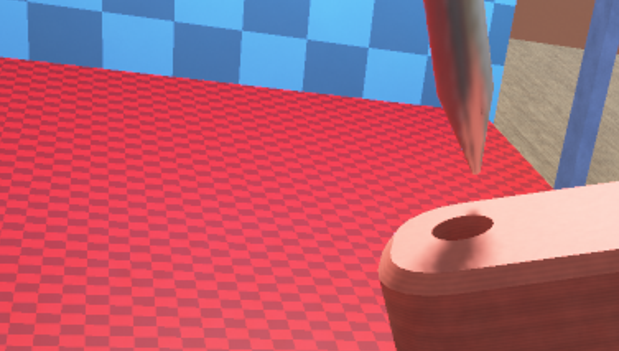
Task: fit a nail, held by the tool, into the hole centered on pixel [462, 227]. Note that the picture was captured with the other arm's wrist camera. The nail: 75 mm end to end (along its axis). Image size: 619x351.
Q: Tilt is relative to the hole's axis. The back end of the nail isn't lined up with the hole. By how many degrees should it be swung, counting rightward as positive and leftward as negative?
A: -2°
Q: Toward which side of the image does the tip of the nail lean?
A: Left
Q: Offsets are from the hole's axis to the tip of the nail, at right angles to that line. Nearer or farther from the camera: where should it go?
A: nearer
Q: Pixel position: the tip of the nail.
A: (476, 172)
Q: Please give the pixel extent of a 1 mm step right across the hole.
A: 11.3
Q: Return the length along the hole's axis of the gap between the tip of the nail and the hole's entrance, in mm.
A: 3 mm
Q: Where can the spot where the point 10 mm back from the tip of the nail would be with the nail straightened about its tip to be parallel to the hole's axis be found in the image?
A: (457, 63)
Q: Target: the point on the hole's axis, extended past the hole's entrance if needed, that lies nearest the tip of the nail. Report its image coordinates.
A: (457, 200)
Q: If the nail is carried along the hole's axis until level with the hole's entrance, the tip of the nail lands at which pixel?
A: (480, 198)
